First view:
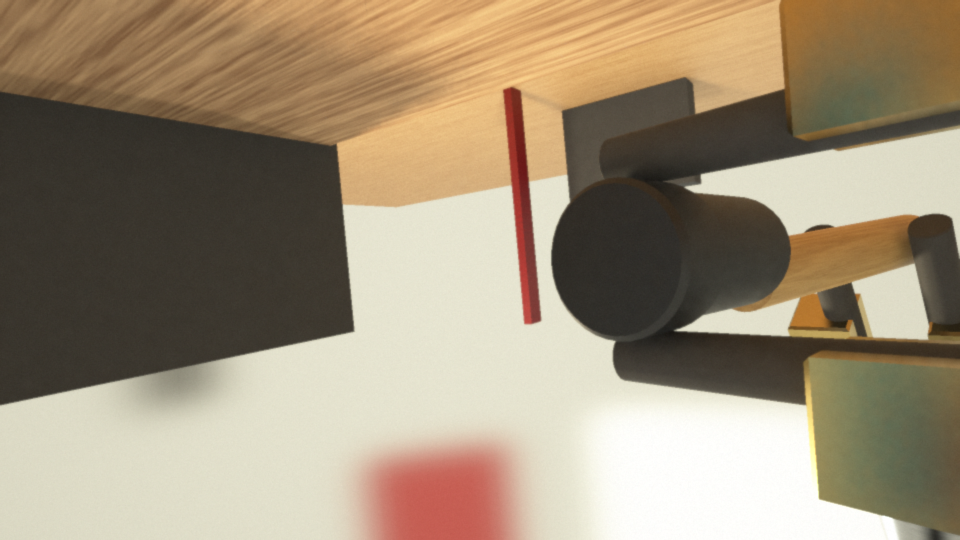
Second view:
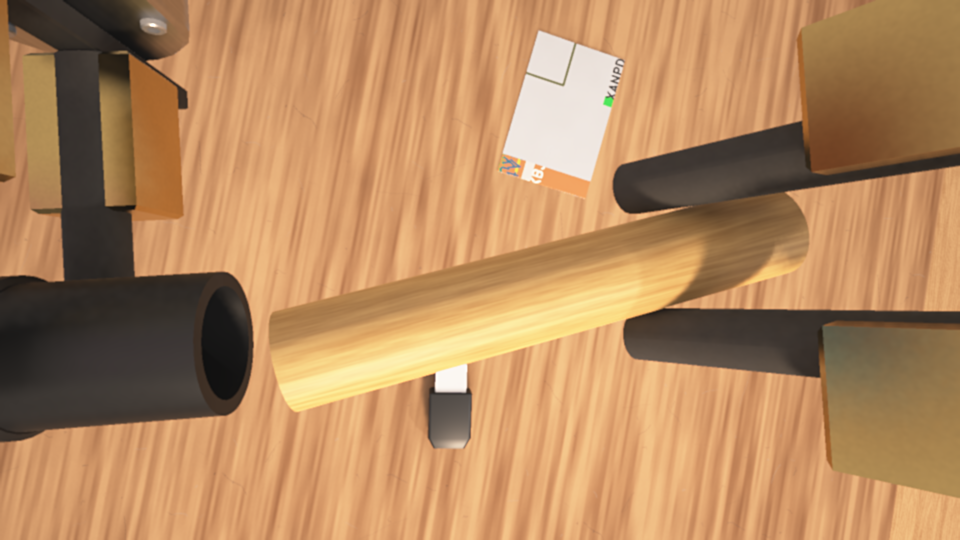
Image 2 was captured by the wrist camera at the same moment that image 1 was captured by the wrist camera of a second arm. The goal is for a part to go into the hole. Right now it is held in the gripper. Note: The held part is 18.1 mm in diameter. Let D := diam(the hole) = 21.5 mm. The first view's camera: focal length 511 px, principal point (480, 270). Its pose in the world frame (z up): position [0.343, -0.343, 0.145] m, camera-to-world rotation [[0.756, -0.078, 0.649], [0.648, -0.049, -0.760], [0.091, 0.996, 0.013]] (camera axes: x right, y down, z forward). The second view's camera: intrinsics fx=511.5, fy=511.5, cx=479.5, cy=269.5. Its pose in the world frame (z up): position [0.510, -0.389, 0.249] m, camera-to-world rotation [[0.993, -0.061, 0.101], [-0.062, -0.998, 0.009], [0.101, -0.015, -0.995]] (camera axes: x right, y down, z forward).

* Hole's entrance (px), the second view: (227, 342)
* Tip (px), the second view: (286, 360)
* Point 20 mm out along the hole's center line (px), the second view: (334, 334)
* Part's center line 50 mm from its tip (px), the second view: (550, 290)
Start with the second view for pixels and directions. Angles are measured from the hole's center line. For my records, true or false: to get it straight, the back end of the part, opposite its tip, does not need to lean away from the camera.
True
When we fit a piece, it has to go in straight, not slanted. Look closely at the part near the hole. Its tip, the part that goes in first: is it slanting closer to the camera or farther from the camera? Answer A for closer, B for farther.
A
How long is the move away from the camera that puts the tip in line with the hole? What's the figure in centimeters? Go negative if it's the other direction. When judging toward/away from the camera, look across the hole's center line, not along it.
0.69
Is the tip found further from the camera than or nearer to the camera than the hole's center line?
Nearer
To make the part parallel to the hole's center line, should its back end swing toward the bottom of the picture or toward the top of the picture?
Down
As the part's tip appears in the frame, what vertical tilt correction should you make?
Tip tilted up
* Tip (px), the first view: (740, 278)
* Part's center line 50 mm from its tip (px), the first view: (836, 255)
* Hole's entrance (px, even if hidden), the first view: (729, 251)
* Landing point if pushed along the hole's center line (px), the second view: (211, 366)
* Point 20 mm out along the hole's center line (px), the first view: (762, 249)
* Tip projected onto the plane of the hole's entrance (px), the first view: (718, 282)
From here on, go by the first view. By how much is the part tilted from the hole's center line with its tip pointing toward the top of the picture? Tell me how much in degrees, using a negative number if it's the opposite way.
-3.6
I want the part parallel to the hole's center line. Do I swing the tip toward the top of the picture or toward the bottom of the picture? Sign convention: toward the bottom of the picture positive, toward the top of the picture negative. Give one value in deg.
-3.6
